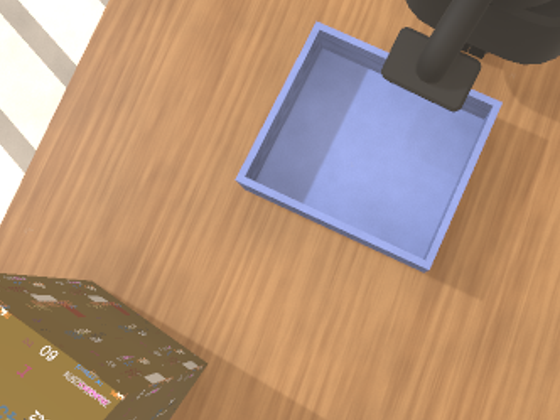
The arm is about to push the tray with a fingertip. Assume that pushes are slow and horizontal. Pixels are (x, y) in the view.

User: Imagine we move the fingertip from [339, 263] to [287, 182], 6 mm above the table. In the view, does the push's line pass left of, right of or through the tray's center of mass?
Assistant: Left of it

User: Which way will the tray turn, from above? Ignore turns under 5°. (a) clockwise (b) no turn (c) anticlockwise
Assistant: a
